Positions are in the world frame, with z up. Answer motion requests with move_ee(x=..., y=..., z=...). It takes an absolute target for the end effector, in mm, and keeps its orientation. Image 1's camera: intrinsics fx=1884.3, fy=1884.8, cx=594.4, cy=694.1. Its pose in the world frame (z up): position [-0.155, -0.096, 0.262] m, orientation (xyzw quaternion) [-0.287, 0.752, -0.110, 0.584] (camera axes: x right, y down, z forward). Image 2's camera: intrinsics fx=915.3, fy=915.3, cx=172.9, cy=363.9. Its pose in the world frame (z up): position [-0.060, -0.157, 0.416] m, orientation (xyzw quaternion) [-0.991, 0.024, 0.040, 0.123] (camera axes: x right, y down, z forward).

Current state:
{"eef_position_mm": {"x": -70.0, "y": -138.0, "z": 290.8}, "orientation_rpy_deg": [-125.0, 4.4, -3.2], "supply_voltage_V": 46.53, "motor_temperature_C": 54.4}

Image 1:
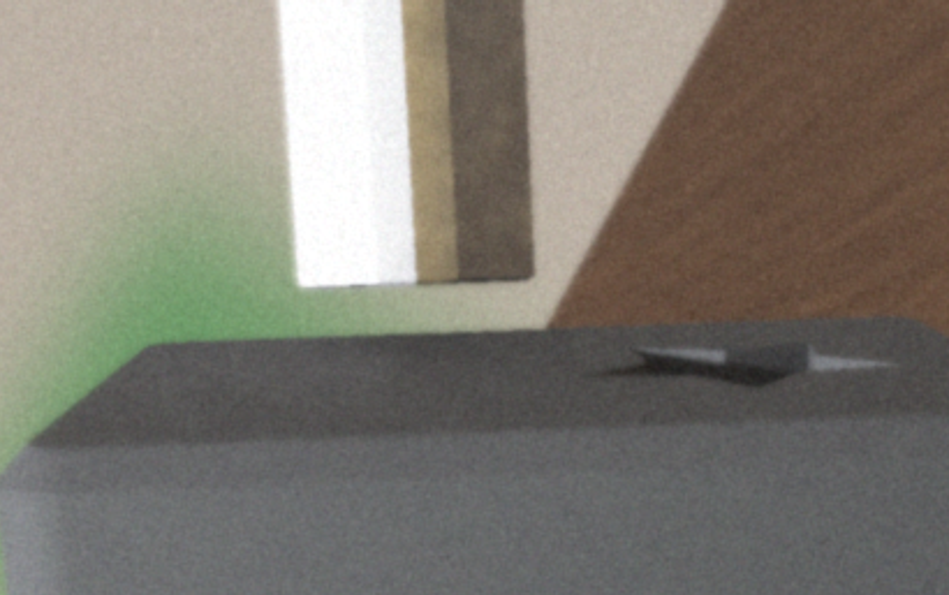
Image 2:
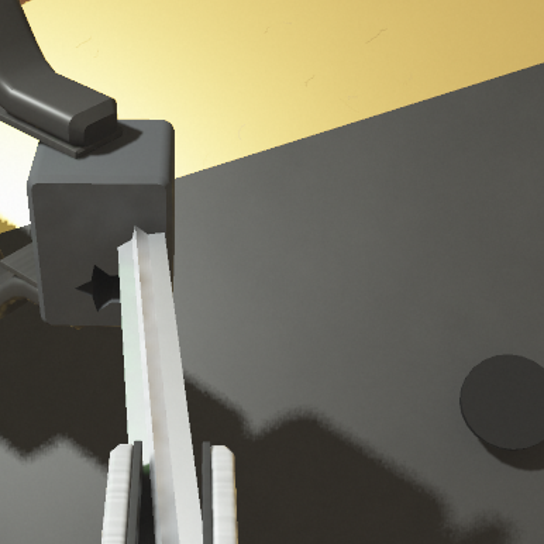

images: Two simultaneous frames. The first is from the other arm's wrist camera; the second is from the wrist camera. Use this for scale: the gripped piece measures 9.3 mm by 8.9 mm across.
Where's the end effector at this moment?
{"x": -70.0, "y": -138.0, "z": 290.8}
